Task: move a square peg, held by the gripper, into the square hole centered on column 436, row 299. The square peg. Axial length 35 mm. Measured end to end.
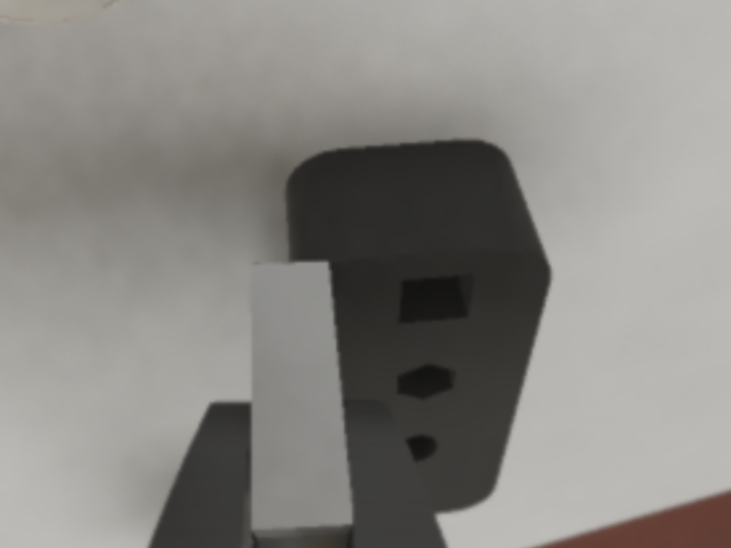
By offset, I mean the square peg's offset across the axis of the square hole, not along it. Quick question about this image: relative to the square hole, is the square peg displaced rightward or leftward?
It's displaced leftward.
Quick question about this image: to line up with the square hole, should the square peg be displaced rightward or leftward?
It should be displaced rightward.
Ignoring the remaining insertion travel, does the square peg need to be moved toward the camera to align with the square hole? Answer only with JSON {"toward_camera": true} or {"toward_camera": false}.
{"toward_camera": false}
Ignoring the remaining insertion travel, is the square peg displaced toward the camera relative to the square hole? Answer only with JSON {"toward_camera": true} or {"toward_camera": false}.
{"toward_camera": true}
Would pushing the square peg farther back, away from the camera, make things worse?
No
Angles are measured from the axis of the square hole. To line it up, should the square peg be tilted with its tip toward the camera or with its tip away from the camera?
Tilt it 2° with its tip toward the camera.
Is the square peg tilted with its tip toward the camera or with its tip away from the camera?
It's tilted 2° with its tip away from the camera.
